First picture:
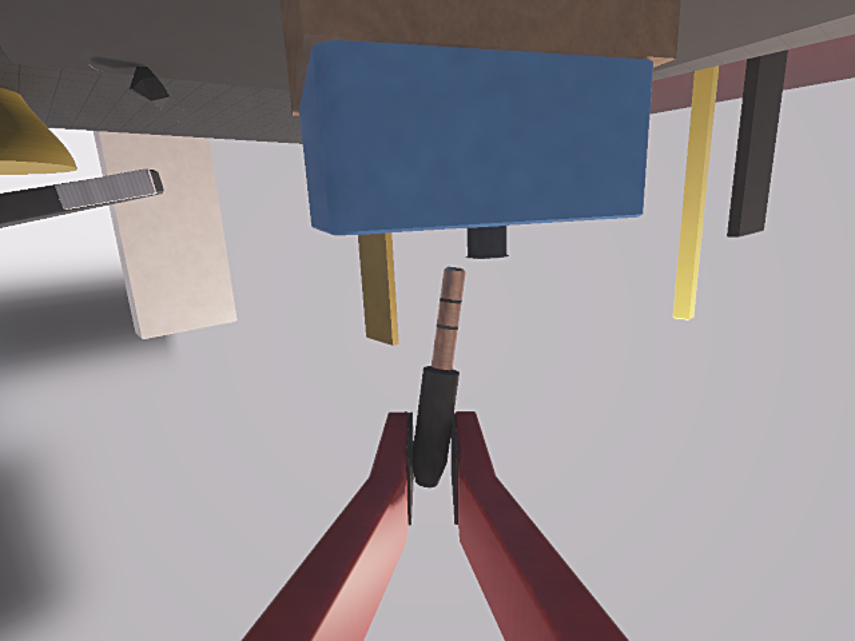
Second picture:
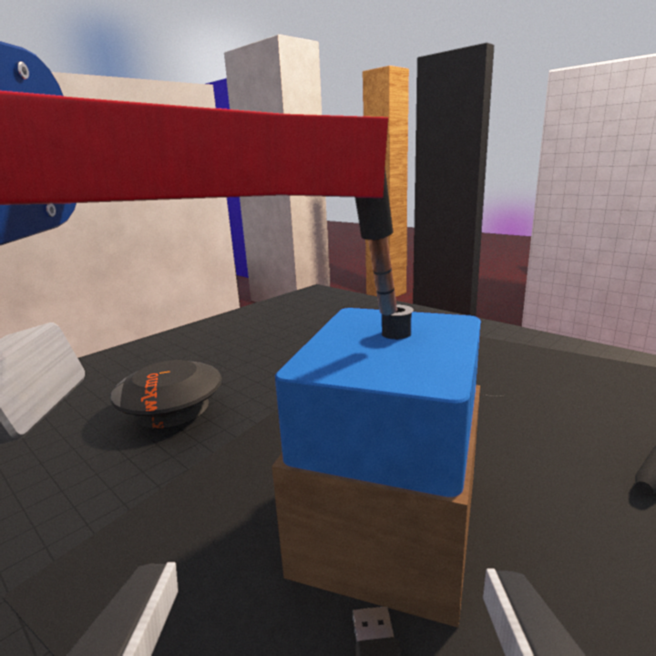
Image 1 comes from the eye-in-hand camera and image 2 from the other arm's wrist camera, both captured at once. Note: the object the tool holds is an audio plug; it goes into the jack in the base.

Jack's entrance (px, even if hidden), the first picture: [487, 256]
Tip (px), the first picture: [455, 267]
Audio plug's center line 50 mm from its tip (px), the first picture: [432, 436]
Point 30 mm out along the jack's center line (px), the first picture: [488, 354]
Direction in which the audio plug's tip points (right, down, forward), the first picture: [0.13, -0.99, -0.10]
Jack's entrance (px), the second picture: [396, 309]
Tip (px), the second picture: [388, 312]
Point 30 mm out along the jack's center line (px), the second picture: [396, 230]
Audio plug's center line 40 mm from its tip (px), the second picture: [372, 204]
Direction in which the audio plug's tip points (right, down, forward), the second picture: [0.19, 0.85, 0.50]
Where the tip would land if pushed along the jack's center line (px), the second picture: [388, 318]
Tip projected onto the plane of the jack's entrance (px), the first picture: [454, 259]
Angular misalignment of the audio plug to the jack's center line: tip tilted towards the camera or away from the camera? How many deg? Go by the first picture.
Away, 9 deg
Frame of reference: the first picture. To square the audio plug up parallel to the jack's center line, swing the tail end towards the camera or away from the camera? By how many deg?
Away, 9 deg
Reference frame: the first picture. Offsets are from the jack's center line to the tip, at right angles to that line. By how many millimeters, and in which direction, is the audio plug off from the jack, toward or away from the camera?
5 mm toward the camera
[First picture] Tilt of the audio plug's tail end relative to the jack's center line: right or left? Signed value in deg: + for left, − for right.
+9
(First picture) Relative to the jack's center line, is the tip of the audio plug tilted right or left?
Right
